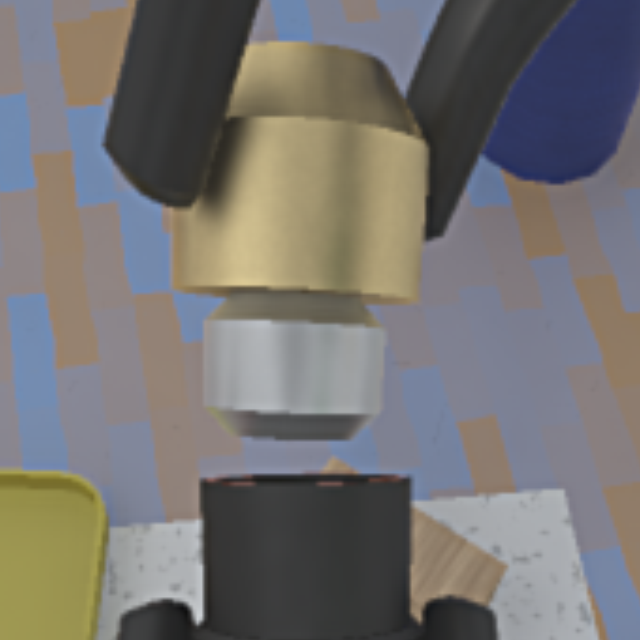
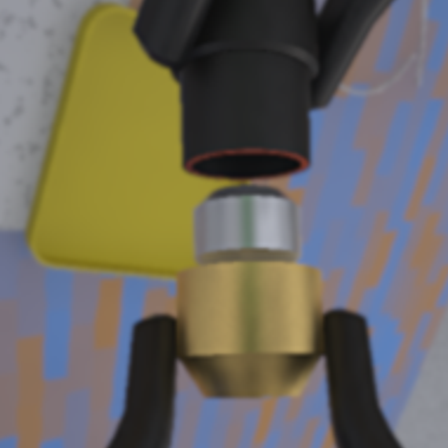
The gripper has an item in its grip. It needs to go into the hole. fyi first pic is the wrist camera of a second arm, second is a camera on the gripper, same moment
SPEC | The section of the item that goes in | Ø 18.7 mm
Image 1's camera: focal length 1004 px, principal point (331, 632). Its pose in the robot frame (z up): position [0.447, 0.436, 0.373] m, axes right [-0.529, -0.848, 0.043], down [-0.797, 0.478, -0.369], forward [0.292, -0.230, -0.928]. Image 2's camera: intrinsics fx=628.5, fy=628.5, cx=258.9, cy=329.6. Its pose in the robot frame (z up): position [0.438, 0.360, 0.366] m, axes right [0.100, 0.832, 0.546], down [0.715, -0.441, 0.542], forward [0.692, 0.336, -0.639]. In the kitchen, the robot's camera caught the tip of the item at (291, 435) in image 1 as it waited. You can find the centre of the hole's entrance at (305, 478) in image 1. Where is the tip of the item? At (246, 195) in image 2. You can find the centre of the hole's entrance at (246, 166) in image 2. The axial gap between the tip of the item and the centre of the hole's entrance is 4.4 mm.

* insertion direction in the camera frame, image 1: [0.01, 0.98, 0.20]
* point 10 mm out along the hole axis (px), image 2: (248, 225)
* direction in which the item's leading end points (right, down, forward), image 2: [-0.03, -1.00, 0.07]
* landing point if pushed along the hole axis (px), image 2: (245, 170)
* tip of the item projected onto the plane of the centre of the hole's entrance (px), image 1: (291, 477)

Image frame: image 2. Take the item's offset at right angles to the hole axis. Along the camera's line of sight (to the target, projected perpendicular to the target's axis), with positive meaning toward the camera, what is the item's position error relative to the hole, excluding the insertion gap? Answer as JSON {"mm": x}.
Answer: {"mm": -3}
